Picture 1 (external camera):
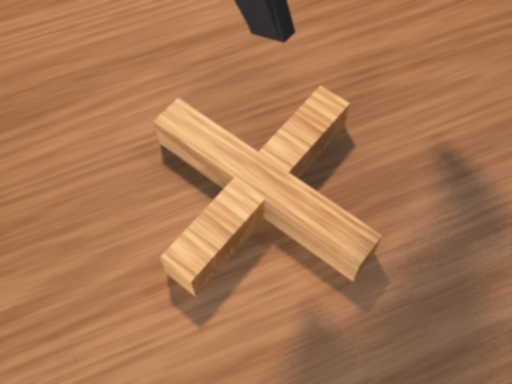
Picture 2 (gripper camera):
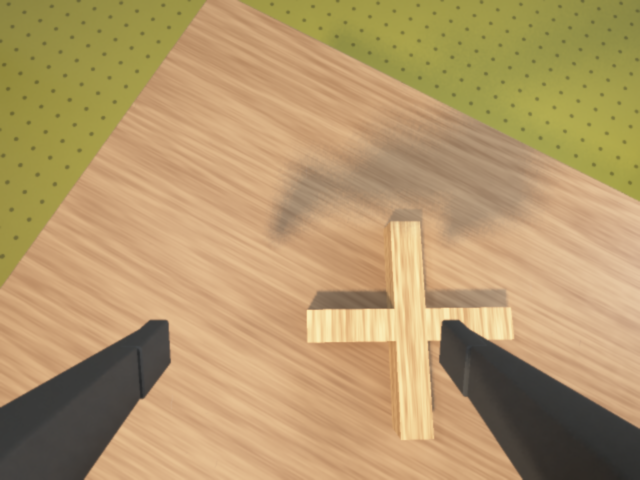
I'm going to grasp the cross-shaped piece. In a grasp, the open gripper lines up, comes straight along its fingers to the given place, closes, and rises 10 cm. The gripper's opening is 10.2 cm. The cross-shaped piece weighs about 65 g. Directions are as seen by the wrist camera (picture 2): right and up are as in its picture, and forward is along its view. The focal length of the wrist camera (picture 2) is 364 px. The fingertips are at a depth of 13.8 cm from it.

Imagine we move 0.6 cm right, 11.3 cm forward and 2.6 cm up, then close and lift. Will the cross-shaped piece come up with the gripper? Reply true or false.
false

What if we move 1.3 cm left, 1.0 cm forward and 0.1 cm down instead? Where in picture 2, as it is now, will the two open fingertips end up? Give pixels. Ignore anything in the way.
[147, 336] and [399, 335]

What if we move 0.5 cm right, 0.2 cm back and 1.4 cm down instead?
[181, 382] and [454, 380]
